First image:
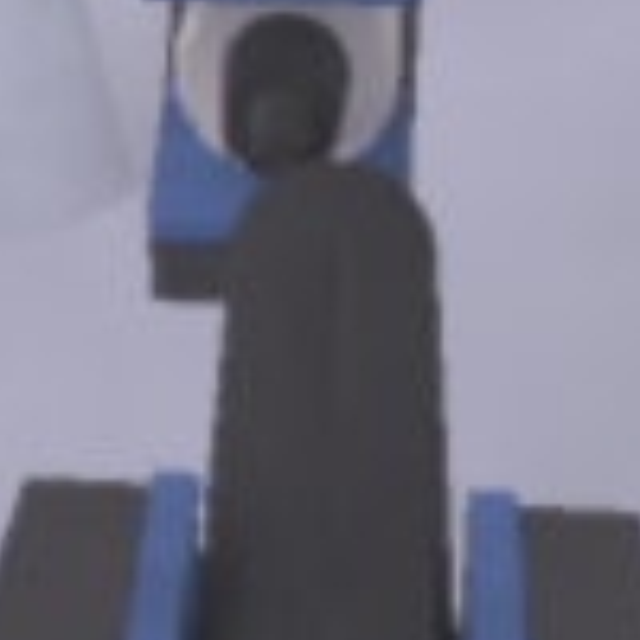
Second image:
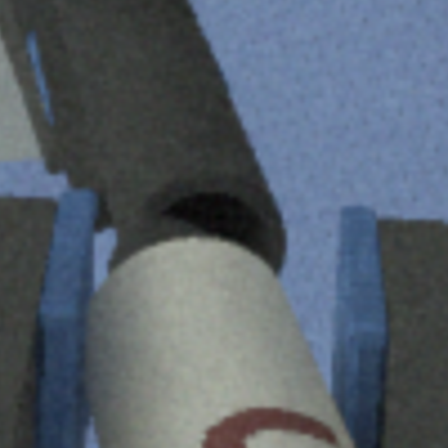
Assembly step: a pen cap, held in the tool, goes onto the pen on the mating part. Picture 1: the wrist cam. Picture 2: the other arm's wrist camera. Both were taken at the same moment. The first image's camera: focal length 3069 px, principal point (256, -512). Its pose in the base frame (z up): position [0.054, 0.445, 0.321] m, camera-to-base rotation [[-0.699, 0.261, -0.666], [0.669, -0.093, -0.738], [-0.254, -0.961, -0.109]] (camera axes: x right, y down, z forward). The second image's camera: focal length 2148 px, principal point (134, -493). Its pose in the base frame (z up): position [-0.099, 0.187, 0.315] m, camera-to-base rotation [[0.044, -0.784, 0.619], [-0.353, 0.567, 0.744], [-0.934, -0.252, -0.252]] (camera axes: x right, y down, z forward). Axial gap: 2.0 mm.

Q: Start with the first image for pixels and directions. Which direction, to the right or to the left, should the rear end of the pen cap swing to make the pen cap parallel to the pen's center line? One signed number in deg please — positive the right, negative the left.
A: -0.8

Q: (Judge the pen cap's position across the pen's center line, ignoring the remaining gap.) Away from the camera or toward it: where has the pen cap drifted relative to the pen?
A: Away from it

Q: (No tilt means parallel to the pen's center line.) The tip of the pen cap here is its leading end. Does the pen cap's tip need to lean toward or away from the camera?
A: It needs to lean away from the camera.

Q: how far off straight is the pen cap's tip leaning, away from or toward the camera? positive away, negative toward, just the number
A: -1.6°

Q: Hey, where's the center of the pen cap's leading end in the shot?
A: (333, 253)

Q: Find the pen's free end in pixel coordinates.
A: (277, 157)

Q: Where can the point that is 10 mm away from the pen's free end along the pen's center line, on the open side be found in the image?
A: (269, 231)

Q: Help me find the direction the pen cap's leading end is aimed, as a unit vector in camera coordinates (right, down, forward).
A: [0.04, -0.20, 0.98]

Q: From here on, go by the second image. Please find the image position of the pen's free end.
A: (146, 227)

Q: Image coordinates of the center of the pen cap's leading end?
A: (206, 251)

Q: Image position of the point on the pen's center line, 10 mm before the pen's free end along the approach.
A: (121, 155)

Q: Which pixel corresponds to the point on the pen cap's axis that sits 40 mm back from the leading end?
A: (125, 15)

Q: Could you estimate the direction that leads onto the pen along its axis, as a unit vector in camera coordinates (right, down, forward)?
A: [0.17, 0.18, -0.97]

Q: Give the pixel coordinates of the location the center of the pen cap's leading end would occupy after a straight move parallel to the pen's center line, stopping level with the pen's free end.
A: (212, 267)

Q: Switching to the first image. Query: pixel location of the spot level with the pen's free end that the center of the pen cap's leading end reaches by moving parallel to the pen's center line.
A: (334, 238)

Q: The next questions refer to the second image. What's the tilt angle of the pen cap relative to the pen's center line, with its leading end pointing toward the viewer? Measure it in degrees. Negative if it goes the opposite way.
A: 1.2

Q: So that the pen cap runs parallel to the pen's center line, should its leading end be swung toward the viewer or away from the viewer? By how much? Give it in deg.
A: away, 1.2°

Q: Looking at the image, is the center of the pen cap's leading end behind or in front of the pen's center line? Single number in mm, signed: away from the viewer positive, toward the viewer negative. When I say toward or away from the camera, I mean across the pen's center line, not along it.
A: 4.6

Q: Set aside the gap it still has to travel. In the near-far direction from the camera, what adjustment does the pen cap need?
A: Move it nearer the camera.
